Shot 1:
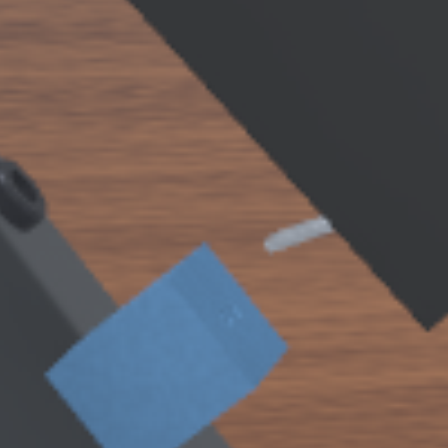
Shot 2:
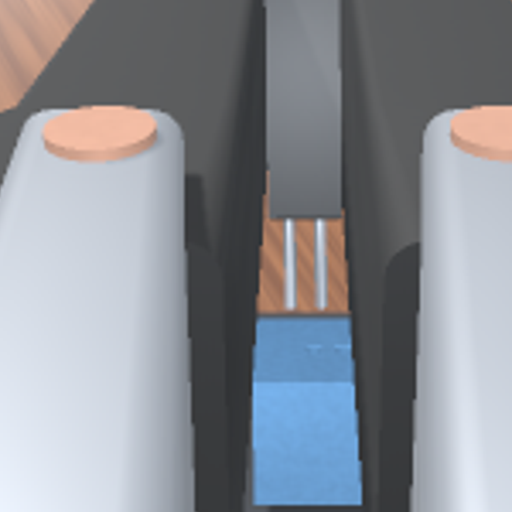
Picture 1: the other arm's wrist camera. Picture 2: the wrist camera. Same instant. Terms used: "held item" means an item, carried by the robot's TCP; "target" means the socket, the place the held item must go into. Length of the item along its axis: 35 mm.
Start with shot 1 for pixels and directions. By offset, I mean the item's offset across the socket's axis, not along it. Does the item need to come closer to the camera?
Yes.
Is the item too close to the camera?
No.
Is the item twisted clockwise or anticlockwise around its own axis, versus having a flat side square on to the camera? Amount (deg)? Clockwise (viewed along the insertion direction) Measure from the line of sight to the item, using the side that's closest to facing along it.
Unclear from this view: probably between 19.0° clockwise and 25.0° anticlockwise. A closer look or another angle would help.
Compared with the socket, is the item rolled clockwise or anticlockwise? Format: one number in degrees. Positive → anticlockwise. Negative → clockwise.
0.0
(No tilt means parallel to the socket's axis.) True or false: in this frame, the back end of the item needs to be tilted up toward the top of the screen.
True
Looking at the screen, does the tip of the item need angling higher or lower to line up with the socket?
Lower
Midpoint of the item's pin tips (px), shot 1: (270, 243)
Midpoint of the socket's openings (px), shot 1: (229, 313)
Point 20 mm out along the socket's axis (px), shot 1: (439, 152)
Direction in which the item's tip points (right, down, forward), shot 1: [-0.90, 0.32, 0.29]
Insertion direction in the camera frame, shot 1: [-0.74, 0.58, 0.33]
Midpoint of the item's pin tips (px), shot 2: (306, 307)
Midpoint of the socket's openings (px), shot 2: (328, 349)
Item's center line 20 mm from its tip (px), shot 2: (303, 66)
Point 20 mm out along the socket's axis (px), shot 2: (330, 131)
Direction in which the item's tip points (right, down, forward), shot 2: [0.01, 1.00, -0.01]
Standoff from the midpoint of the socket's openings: 5.3 mm
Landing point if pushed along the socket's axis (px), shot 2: (305, 362)
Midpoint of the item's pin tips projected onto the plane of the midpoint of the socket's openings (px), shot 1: (216, 285)
